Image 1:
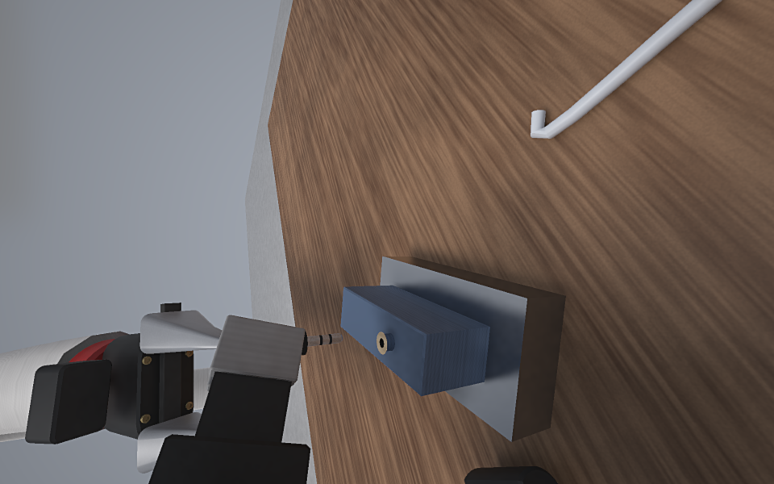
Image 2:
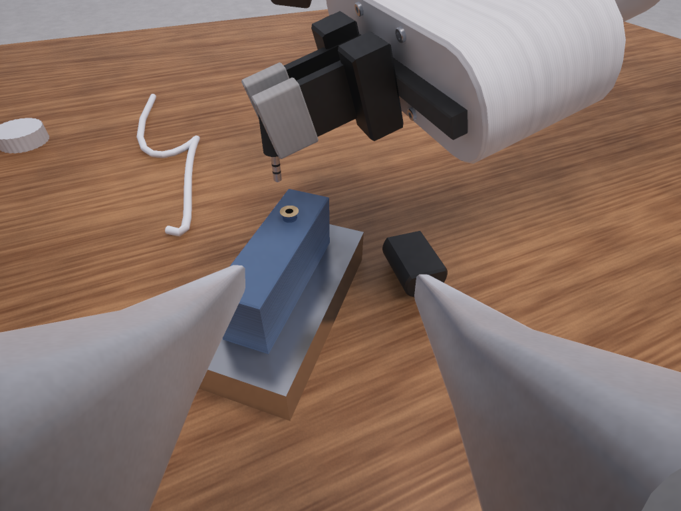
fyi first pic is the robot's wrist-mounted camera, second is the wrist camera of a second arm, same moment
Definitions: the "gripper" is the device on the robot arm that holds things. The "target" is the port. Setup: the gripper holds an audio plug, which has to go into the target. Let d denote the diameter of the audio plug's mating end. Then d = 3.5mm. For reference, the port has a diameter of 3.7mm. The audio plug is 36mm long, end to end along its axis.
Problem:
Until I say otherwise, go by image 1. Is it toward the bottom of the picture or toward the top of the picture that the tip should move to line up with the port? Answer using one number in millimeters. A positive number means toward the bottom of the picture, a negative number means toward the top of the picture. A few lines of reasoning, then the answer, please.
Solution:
Tip at (341, 337), port at (381, 343)
Gap along the axis ≈ 16.7 mm
Pushed straight in, it lands at (380, 333)
Its miss has a component of 9.5 px toward the top of the picture
Scale that way ≈ 2.64 px/mm
Offset = 9.5 / 2.64 = 3.6 mm
Answer: 3.6
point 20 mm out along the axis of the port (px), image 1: (333, 349)
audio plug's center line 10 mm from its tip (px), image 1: (315, 340)
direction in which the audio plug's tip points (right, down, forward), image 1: [0.87, 0.04, 0.48]
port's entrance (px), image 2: (289, 211)
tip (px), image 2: (277, 180)
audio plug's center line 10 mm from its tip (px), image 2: (275, 160)
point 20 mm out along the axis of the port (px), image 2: (285, 173)
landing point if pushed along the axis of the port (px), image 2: (281, 211)
